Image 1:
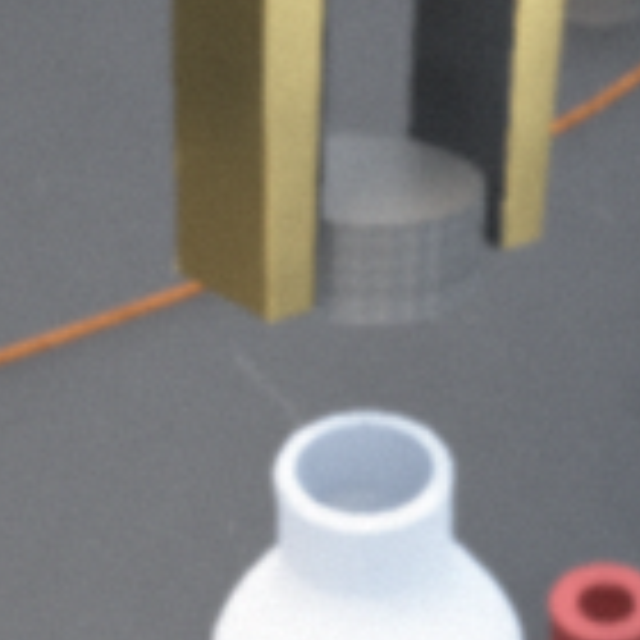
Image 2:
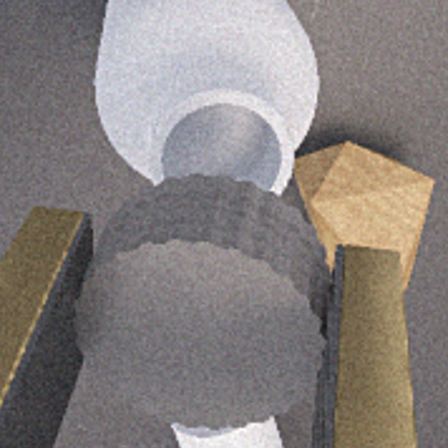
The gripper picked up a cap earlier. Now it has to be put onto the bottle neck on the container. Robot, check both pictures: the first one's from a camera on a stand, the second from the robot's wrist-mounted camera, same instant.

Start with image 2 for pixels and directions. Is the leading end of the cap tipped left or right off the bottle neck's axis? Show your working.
Leading end at x=213, y=273
10 mm back along its center line: x=200, y=326
If it were straight, that would be at x=219, y=316
The difference has a component of 20.5 px left
At about 8.67 px/mm, that's 20.5 / 8.67 = 2.4 mm
Its rear end leans asin(2.4 / 10) = 14° that way, so its leading end points right
Final answer: Right

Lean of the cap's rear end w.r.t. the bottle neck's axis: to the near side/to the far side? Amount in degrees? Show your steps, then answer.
Leading end at x=213, y=273
10 mm back along its center line: x=200, y=326
If it were straight, that would be at x=219, y=316
The difference has a component of 8.4 px to the far side
At about 7.24 px/mm, that's 8.4 / 7.24 = 1.2 mm
Its rear end leans asin(1.2 / 10) = 7° that way, so its leading end points to the near side
Final answer: Far side, 7 deg

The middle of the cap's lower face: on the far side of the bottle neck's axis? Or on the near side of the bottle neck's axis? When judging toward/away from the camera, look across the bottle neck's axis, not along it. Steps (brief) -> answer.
Image 2: leading end at x=213, y=273, bottle neck at x=221, y=160
Image 1: leading end at x=360, y=275, bottle neck at x=364, y=468
Let g be the gap along the axis, d the offset away from image 2's camera, and s the offset to the right in image 2
s ≈ -3.8 mm
In image 2 it looks 13.5 mm out along the axis: 0.4 g + 0.92 d + 0.03 s = 13.5
In image 1 it looks 23.6 mm out along the axis: 0.74 g + 0.41 d - 0.52 s = 23.6
Solving: g = 27.7 mm, d = 2.8 mm
Final answer: Far side
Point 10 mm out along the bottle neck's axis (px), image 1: x=362, y=408
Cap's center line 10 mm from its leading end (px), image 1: x=363, y=200
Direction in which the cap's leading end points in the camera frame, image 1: [-0.09, 0.91, 0.42]
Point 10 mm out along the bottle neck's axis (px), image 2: x=227, y=188
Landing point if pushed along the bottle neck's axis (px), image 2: x=200, y=182
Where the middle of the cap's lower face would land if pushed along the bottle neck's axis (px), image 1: x=363, y=443
